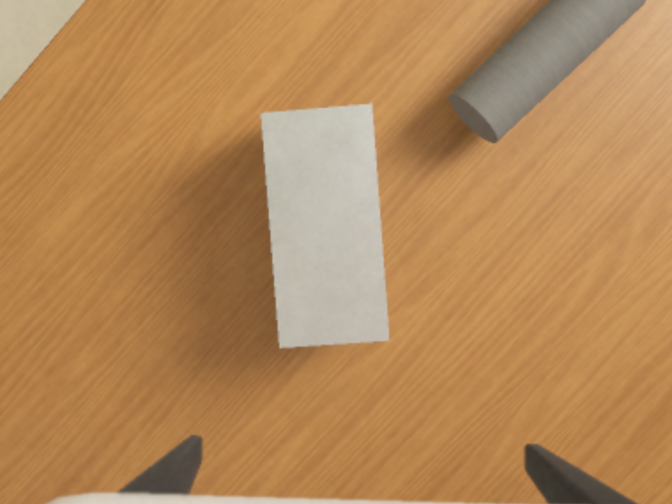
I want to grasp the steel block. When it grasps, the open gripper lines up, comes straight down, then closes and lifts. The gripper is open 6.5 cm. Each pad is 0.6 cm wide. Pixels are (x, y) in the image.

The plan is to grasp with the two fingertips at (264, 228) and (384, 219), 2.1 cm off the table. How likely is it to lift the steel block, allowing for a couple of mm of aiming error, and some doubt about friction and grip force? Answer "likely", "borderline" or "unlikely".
borderline
